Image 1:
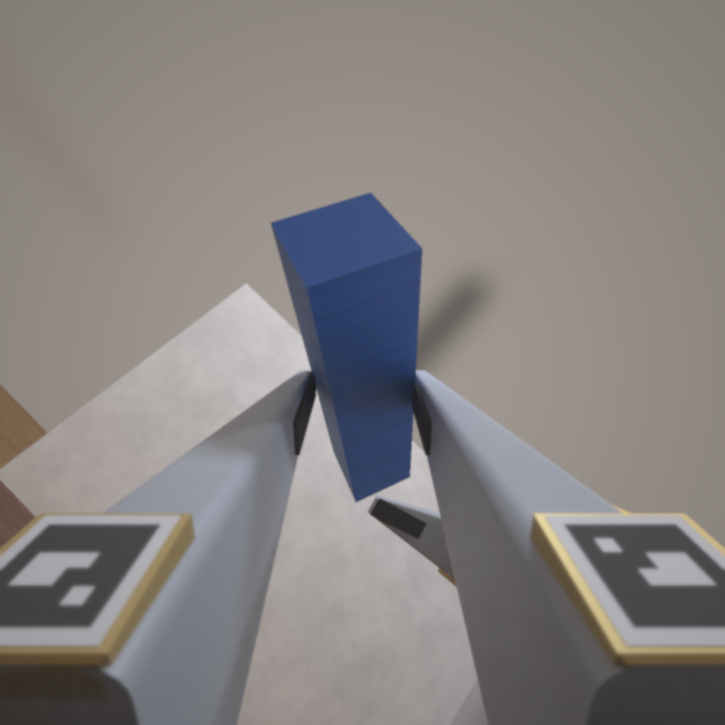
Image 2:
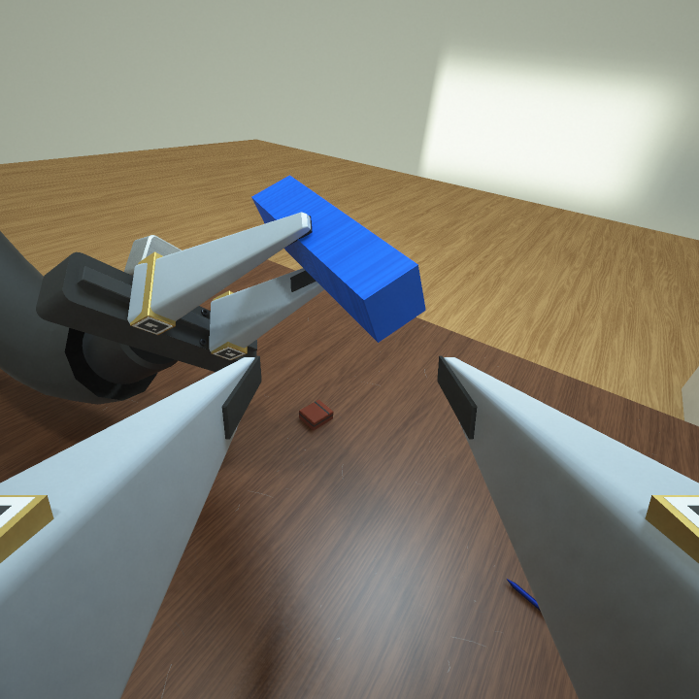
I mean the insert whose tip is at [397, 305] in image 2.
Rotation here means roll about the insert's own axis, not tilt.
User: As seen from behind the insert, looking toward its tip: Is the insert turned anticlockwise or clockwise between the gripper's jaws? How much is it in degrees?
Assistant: 24.0 degrees anticlockwise
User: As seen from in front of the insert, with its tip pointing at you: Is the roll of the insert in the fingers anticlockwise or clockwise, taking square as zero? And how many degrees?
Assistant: 24.0 degrees clockwise
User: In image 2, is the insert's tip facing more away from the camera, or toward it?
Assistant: toward
